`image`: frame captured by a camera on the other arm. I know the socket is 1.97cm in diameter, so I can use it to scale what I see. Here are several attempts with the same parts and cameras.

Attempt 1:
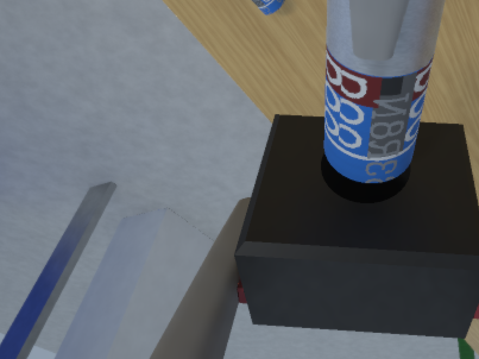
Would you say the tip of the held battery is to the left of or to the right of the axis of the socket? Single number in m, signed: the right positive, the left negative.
0.000
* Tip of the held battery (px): (368, 146)
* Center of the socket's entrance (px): (365, 164)

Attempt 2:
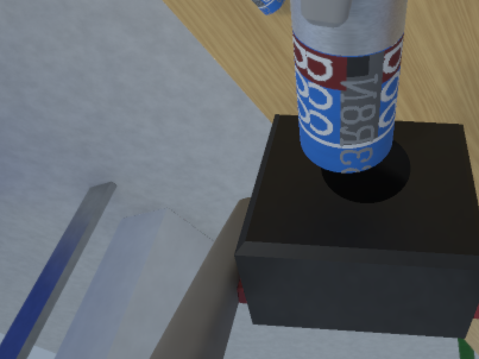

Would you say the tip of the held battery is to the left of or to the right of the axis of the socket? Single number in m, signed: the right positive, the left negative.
-0.004
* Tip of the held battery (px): (346, 136)
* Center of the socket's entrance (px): (365, 164)

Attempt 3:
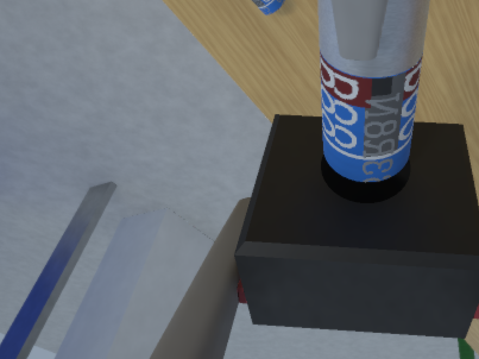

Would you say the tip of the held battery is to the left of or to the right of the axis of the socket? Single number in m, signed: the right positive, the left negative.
0.000
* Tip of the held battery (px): (366, 147)
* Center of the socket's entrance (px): (365, 164)

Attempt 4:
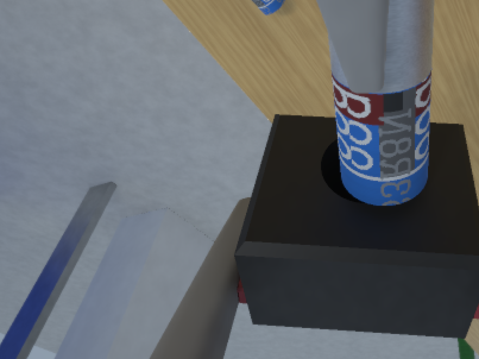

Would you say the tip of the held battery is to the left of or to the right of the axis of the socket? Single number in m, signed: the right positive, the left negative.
0.004
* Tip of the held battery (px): (384, 172)
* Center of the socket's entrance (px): (365, 164)
